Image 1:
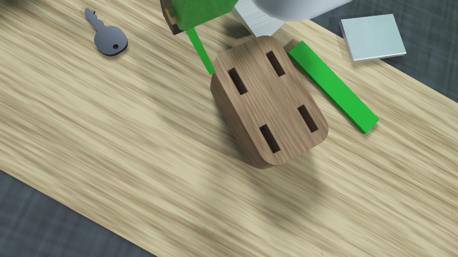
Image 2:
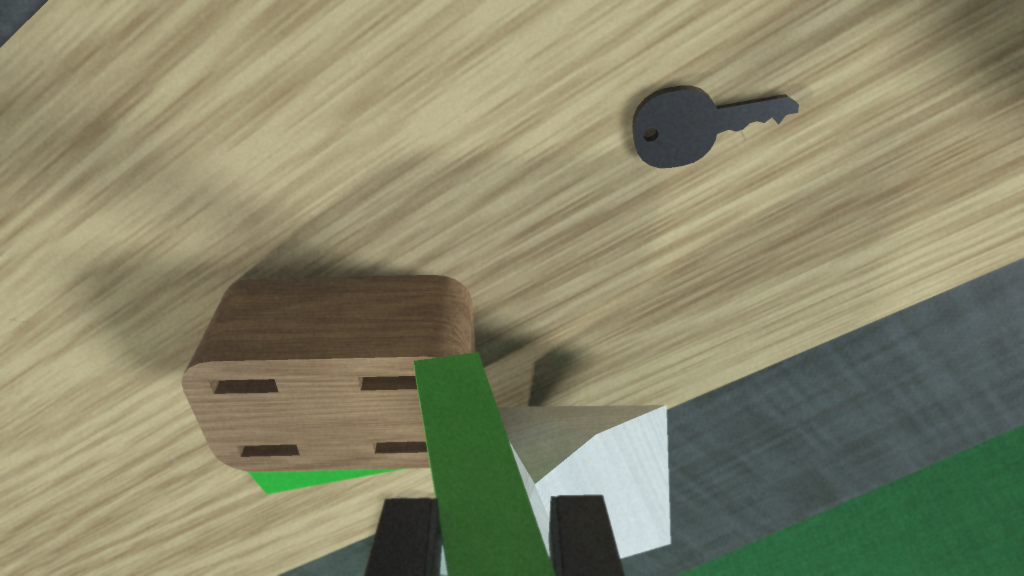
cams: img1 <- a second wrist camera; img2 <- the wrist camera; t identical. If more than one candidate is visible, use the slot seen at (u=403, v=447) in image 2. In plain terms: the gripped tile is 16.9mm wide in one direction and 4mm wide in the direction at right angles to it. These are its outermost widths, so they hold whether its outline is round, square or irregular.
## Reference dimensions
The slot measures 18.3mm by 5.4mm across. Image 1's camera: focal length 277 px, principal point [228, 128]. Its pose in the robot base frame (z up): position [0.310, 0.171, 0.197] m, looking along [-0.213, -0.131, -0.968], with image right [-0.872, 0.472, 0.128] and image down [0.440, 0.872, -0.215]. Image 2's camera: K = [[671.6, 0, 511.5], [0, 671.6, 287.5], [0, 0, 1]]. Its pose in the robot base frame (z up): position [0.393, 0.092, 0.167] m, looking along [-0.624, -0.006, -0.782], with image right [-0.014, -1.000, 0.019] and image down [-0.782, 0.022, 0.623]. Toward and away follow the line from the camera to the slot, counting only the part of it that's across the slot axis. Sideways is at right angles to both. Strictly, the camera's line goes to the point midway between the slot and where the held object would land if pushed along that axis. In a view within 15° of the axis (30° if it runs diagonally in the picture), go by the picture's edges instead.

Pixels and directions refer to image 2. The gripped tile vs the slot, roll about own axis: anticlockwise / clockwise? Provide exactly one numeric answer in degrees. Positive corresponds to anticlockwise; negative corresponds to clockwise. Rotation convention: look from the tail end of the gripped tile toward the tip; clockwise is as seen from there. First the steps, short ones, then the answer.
Across its tip, its midline runs from [414, 367] to [478, 358]
Matched to the slot, that would run from [414, 367] to [478, 357]
So it's rolled about 1° clockwise
Final answer: -1
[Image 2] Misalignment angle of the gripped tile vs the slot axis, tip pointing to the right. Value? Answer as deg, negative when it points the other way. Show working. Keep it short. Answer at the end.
Tip at [446, 362]
50 mm back along its center line: [478, 490]
If it were straight, that would be at [432, 537]
The difference has a component of 38.8 px to the right
At about 5.04 px/mm, that's 38.8 / 5.04 = 7.7 mm
Its tail end leans asin(7.7 / 50) = 9° that way, so its tip points to the left
Final answer: -9
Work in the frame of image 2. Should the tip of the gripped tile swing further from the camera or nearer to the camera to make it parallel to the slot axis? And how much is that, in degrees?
nearer, 16°
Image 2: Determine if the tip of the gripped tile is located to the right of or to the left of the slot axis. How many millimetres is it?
right, 9.4 mm
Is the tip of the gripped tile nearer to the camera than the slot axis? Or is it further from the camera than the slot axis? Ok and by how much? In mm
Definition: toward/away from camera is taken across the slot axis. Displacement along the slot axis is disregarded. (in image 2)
nearer, 43.8 mm
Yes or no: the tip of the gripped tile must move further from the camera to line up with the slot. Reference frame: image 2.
yes
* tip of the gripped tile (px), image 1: [206, 63]
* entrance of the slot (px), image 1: [275, 63]
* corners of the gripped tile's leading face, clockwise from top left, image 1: [198, 54], [203, 51], [215, 71], [210, 75]
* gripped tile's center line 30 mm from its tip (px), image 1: [191, 33]
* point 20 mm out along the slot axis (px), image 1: [285, 48]
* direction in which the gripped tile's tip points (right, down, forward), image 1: [0.18, 0.27, 0.95]
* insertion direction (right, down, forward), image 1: [-0.13, 0.22, 0.97]
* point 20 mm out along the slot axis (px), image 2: [395, 504]
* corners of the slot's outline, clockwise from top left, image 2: [372, 442], [432, 441], [434, 452], [374, 453]
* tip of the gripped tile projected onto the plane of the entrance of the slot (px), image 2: [447, 347]
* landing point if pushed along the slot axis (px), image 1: [206, 67]
